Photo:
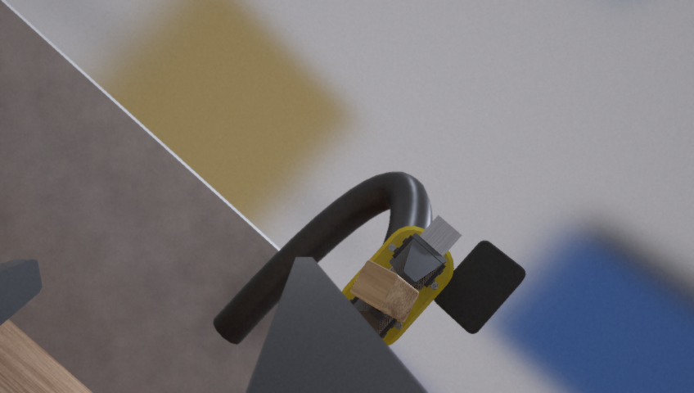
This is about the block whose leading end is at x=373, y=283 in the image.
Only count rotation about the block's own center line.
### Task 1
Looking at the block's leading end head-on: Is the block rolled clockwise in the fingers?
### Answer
no
